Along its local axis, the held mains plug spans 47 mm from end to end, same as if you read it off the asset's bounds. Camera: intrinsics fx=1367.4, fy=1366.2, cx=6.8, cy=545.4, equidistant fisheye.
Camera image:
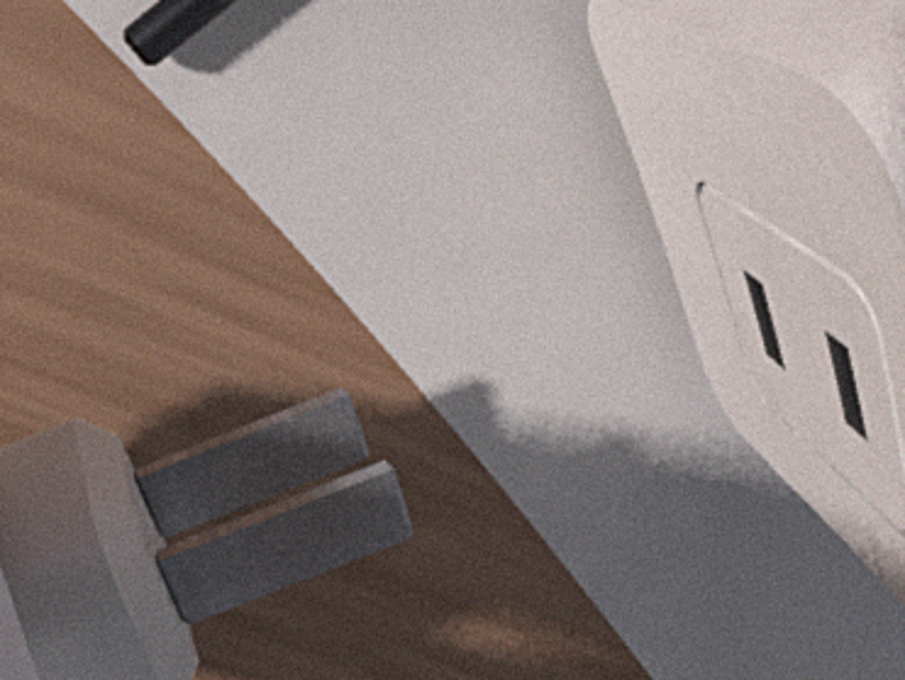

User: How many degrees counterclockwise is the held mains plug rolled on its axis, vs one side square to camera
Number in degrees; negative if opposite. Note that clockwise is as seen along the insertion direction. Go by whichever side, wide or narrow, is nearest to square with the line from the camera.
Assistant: -32
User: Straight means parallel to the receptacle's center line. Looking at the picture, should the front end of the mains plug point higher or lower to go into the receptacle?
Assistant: higher
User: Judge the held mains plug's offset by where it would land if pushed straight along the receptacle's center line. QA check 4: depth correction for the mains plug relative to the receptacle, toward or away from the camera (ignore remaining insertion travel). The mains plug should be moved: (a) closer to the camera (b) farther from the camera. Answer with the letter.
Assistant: a
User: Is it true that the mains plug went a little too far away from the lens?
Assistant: Yes
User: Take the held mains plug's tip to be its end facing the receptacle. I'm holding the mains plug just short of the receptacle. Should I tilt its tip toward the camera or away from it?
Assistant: Toward the camera.
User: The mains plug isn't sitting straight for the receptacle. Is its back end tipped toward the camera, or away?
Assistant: Toward
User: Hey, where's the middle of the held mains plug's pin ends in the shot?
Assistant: (379, 457)
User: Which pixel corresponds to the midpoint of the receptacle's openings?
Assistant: (804, 351)
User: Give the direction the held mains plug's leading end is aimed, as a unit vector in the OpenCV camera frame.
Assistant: [0.92, -0.36, -0.18]
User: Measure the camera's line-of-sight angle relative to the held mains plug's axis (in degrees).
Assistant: 84
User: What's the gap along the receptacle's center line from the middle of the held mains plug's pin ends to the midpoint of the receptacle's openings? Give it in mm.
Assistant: 33 mm
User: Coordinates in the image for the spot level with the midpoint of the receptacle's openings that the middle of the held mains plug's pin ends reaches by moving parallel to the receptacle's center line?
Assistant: (737, 279)
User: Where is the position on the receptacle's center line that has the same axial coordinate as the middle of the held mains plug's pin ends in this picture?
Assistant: (422, 542)
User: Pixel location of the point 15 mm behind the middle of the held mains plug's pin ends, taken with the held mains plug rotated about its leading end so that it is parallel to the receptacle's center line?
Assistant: (209, 540)
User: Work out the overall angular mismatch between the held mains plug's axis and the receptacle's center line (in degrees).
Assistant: 6
